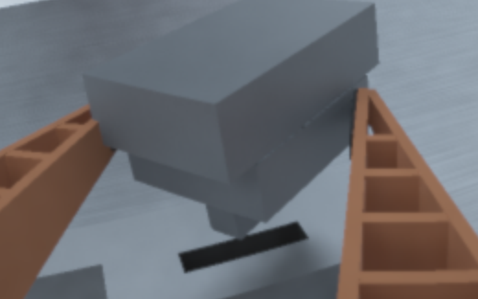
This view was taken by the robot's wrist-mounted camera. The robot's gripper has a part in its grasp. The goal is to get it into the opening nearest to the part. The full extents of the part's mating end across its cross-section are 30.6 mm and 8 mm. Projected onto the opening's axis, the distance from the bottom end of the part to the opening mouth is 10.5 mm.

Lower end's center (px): (264, 202)
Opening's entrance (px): (243, 246)
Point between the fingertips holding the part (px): (247, 99)
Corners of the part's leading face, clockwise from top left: (214, 230), (285, 170), (310, 176), (241, 239)
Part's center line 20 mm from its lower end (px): (252, 128)

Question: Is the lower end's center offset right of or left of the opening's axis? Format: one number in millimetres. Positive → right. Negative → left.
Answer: 7.1

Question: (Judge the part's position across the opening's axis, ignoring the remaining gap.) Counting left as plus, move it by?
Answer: 7.1 mm

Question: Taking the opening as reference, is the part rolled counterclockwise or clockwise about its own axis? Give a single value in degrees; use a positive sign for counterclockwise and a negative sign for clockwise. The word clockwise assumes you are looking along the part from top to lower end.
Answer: 37.8

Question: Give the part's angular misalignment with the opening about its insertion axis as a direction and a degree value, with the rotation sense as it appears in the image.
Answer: anticlockwise 37.8 deg

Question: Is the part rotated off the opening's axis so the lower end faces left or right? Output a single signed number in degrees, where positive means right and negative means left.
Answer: 0.0

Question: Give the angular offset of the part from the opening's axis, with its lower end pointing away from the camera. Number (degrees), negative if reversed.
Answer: 0.0

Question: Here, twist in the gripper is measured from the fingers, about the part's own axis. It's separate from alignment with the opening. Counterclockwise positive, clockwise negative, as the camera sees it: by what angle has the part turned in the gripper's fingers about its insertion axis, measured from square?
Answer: -26.1°

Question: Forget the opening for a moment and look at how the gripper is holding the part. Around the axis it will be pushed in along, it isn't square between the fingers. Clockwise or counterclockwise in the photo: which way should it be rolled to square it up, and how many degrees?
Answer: counterclockwise, 26.1 degrees
